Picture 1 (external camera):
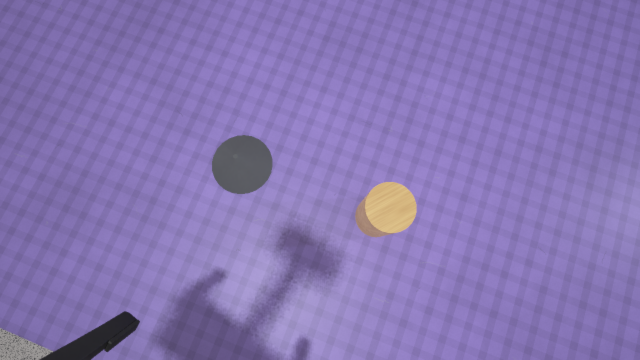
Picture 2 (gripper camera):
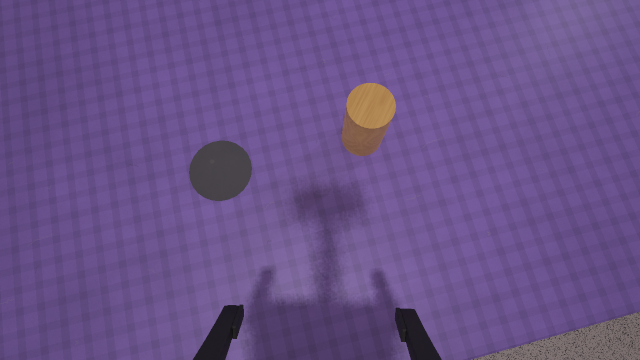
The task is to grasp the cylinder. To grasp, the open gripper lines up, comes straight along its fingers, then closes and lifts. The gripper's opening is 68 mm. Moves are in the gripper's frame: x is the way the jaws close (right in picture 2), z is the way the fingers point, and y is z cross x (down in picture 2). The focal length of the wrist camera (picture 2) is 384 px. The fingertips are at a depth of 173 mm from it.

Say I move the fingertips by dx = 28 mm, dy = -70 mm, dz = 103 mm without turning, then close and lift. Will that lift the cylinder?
No

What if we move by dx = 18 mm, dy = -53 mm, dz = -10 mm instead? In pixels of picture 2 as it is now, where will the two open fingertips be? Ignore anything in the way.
(279, 209) and (455, 212)

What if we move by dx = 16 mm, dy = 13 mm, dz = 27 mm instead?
(285, 300) and (414, 302)
